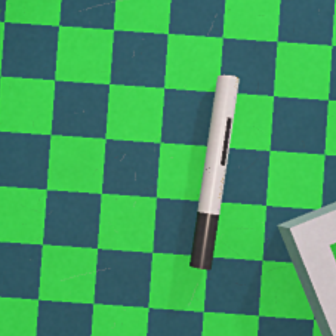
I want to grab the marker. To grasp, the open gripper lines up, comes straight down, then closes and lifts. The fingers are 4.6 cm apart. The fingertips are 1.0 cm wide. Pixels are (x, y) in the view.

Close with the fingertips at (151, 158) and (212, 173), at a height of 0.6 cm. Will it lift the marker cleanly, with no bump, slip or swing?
No.
